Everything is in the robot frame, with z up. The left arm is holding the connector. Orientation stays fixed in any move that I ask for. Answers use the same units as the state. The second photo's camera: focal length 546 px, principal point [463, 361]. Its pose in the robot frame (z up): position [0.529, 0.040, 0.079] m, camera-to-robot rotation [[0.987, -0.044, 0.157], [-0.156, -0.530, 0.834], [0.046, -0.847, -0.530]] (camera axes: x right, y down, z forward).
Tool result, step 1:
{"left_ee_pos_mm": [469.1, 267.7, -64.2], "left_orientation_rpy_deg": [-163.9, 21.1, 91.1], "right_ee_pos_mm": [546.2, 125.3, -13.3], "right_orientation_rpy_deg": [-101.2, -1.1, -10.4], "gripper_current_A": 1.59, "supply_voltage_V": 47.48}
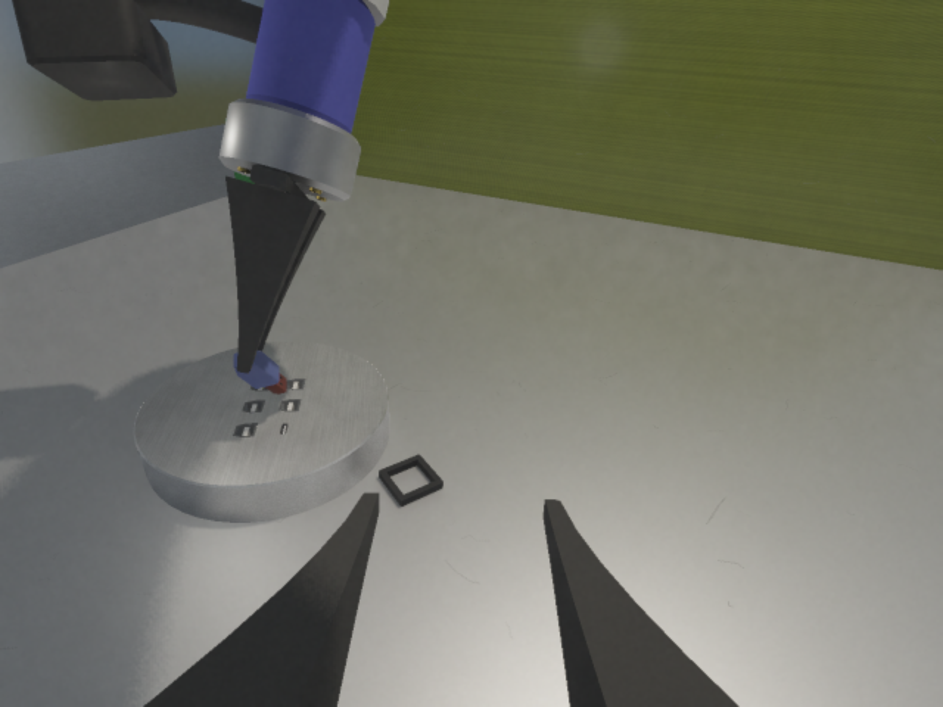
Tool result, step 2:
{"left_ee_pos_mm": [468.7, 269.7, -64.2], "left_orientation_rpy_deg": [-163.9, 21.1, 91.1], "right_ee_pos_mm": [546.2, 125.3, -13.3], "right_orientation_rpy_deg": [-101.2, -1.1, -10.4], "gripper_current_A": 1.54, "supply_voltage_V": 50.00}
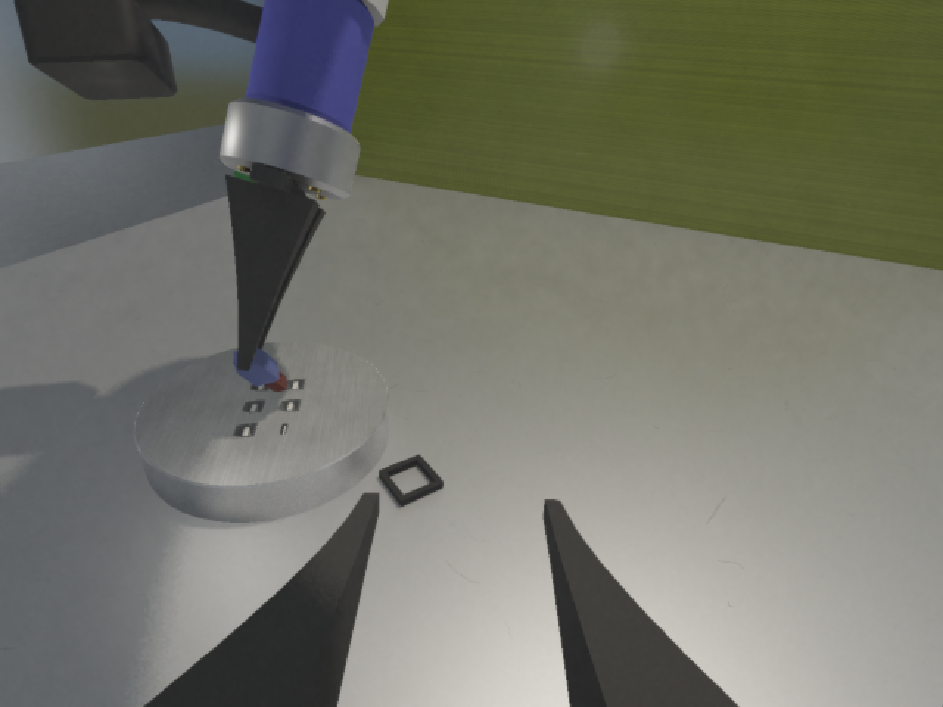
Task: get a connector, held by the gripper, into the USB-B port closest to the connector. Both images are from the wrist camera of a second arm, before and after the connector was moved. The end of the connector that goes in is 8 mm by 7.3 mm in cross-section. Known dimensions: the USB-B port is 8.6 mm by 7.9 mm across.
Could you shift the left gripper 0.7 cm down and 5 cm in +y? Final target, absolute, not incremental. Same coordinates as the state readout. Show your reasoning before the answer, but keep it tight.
Now at [468.7, 269.7, -64.2]
Move by [0.0, 50.0, -7.0]
x: 468.7 + 0.0 = 468.7
y: 269.7 + 50.0 = 319.7
z: -64.2 - 7.0 = -71.2
Answer: [468.7, 319.7, -71.2]
